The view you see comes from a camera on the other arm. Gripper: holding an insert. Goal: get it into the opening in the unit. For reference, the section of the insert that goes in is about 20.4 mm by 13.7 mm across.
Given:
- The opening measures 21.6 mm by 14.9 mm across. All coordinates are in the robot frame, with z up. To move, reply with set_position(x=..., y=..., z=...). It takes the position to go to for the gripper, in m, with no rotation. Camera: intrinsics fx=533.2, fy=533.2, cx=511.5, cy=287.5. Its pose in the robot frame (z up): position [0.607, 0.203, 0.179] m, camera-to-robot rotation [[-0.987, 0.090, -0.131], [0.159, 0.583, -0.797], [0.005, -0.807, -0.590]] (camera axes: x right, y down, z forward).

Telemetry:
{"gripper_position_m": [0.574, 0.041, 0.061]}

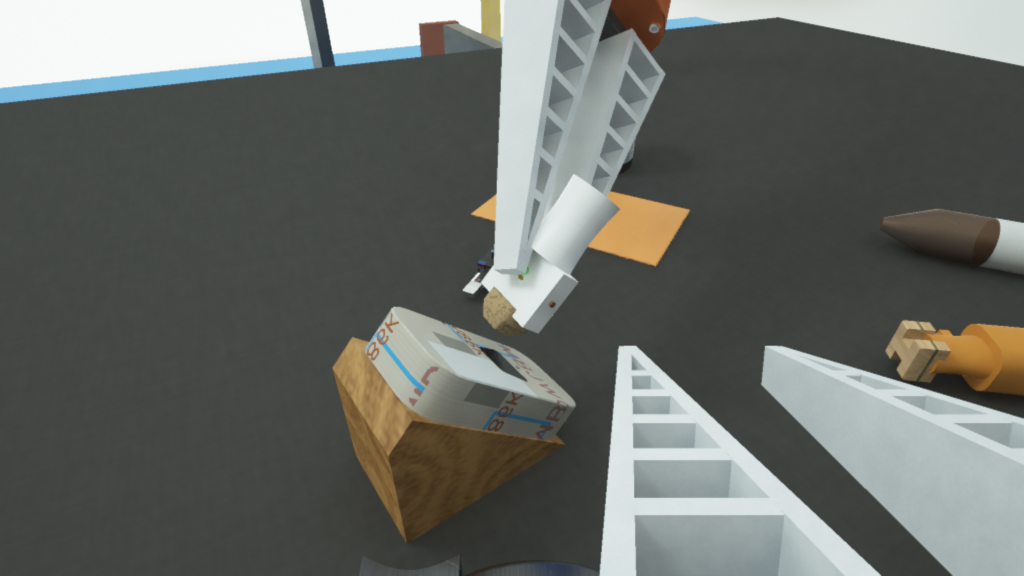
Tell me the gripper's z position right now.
0.061
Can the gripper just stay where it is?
set_position(x=0.574, y=0.041, z=0.061)
